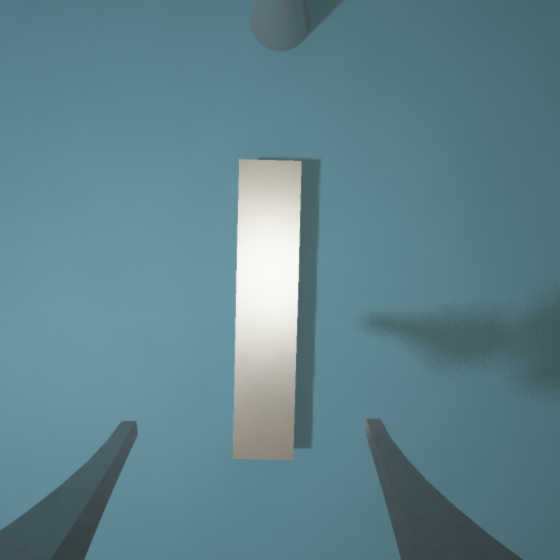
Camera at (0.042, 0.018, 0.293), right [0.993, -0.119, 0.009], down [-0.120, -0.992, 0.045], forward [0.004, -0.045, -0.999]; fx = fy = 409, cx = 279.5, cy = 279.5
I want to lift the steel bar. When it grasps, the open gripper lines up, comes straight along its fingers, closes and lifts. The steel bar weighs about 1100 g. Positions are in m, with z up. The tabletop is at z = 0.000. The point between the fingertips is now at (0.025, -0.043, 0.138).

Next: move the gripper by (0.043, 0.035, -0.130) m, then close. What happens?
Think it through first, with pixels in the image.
Open fingertips: (255, 295) and (380, 294)
Their height above the table: 0.007 m
Way in: a finger hits the steel bar at (254, 305).
Answer: A finger hits the steel bar on the way in.

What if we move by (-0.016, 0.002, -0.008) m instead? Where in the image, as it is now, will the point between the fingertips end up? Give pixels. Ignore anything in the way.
(211, 419)

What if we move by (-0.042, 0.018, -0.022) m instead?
(155, 376)

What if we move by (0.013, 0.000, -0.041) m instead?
(282, 388)

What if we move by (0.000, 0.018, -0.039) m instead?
(251, 356)
